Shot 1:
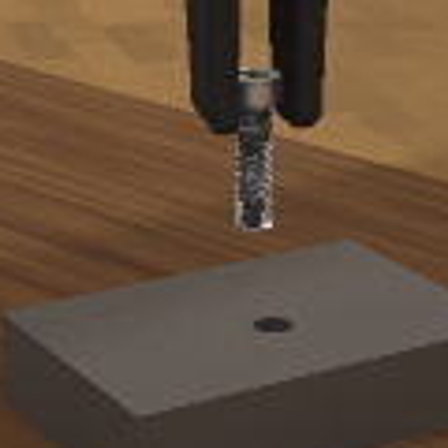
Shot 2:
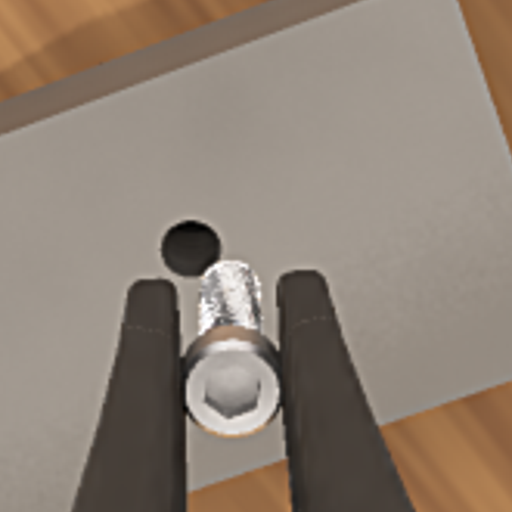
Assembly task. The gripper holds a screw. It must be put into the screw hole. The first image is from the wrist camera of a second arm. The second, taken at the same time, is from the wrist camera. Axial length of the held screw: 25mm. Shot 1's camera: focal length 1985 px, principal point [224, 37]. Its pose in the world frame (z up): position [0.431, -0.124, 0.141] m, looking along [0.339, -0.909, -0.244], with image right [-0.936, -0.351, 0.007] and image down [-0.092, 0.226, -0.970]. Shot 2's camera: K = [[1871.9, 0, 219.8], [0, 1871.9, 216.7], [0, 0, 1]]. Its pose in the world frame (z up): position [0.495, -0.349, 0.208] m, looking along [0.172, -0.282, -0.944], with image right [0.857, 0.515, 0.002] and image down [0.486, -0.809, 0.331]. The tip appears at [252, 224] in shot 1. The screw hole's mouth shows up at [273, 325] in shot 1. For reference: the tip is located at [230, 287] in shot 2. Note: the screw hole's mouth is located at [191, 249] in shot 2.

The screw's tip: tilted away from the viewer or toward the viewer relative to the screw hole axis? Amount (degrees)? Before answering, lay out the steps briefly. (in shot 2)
Tip at [230, 287]
20 mm back along its center line: [231, 369]
If it were straight, that would be at [231, 369]
The difference has a component of 0.0 px away from the viewer
At about 10.24 px/mm, that's 0.0 / 10.24 = 0.0 mm
Its tail end leans asin(0.0 / 20) = 0° that way
Answer: 0°
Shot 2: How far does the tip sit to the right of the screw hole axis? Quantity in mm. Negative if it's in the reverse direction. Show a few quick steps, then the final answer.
Tip at [230, 287], screw hole at [191, 249]
Gap along the axis ≈ 18.6 mm
Pushed straight in, it lands at [228, 224]
Its miss has a component of 37.6 px to the right
Scale that way ≈ 9.15 px/mm
Offset = 37.6 / 9.15 = 4.1 mm
Answer: 4.1
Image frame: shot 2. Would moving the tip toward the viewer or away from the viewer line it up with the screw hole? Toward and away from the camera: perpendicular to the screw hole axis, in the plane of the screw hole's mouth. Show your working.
Shot 2: tip at [230, 287], screw hole at [191, 249]
Shot 1: tip at [252, 224], screw hole at [273, 325]
Let g be the gap along the axis, d the offset away from shot 2's camera, and s the offset to the right in shot 2
s ≈ 4.1 mm
In shot 2 it looks 3.6 mm out along the axis: 0.35 g + 0.94 d - 0.03 s = 3.6
In shot 1 it looks 15.8 mm out along the axis: 0.92 g + 0.37 d - 0.08 s = 15.8
Solving: g = 18.7 mm, d = -3.0 mm
Answer: Away
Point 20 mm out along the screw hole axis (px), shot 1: [274, 209]
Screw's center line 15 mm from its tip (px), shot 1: [253, 134]
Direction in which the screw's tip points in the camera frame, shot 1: [-0.01, 0.97, 0.24]
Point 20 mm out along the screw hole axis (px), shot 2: [188, 319]
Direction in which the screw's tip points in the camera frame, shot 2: [0.00, -0.33, 0.94]
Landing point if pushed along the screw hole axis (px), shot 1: [251, 333]
